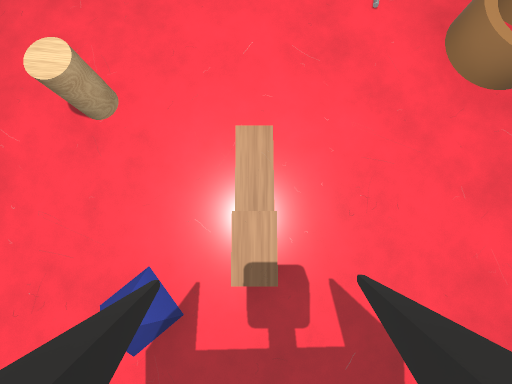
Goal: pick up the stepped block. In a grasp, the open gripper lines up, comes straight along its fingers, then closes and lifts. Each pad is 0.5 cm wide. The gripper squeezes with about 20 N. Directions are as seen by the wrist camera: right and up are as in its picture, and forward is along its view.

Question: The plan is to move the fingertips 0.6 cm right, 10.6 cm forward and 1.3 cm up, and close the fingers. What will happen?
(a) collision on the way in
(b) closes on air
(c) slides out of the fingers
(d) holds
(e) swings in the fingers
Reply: d

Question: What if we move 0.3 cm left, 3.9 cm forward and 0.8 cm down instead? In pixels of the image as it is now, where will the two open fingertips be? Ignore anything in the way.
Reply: (177, 274) and (328, 270)

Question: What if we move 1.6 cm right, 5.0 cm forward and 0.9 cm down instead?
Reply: (209, 269) and (350, 265)

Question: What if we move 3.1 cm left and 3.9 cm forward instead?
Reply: (135, 261) and (285, 257)

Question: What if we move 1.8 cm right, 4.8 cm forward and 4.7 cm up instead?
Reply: (212, 190) and (355, 186)
